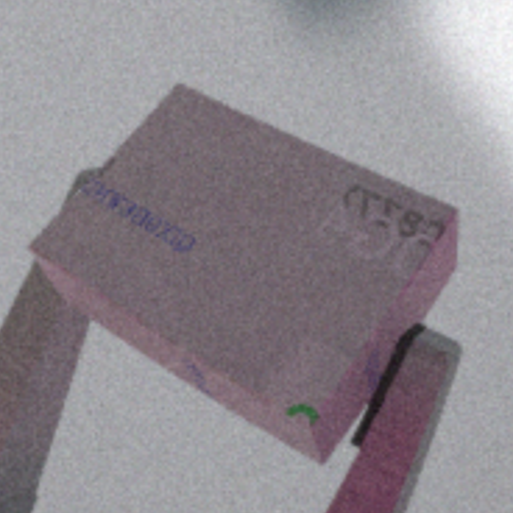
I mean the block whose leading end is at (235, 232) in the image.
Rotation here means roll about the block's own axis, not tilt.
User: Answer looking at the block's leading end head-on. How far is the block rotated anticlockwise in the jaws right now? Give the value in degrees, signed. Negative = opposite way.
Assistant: -2
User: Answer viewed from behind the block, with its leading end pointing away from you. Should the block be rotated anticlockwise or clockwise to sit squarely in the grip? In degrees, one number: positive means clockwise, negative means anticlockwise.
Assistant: 2
